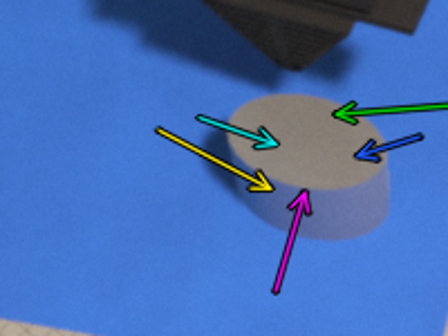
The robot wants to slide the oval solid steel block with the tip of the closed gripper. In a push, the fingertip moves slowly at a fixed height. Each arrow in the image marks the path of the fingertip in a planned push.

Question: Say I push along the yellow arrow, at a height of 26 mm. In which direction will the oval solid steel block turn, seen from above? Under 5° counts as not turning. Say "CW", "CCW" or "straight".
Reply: CCW
